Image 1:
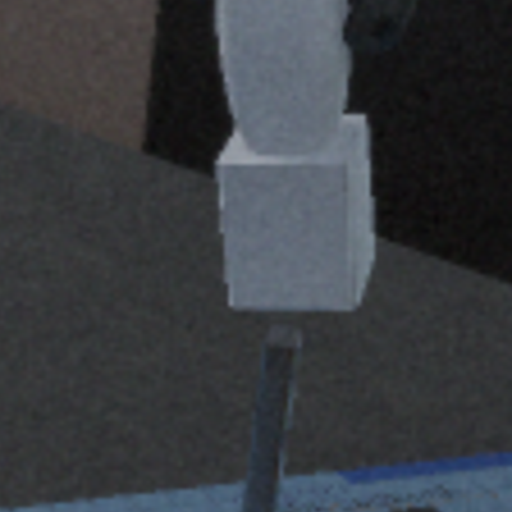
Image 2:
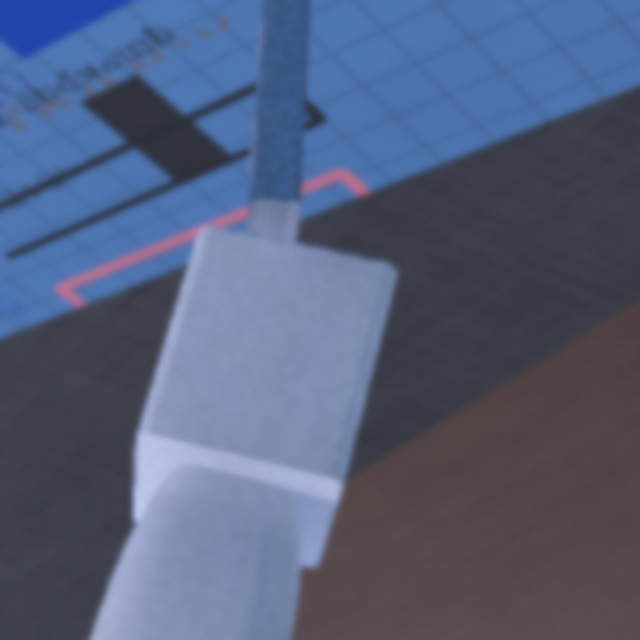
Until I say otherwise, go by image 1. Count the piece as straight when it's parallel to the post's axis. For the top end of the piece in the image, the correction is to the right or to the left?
right
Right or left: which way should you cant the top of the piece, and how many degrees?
Right, 11 degrees
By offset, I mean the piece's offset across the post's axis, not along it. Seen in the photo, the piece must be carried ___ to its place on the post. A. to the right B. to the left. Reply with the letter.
B
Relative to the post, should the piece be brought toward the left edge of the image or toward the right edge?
It should be brought toward the left edge.
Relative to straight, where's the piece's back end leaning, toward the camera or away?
It's leaning toward the camera.
